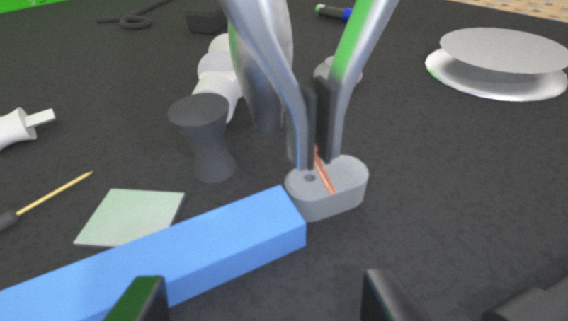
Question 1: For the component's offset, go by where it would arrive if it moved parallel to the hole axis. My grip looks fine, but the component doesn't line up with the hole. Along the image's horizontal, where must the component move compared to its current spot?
To the left of it.

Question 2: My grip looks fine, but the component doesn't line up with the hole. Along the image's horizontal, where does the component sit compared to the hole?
To the right of it.

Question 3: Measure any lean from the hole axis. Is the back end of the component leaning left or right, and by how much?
Left, 26°

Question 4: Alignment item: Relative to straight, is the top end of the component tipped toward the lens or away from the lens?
The top end is tipped 11° away from the lens.

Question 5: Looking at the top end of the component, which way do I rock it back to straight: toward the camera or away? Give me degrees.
Toward the camera, 11°

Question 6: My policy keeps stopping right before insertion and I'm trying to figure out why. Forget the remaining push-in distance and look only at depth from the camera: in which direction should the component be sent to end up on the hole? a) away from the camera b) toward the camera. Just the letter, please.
a

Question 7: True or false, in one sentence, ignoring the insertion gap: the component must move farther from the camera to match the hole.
True, it must move farther from the camera.

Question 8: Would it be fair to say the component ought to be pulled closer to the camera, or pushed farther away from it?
pushed
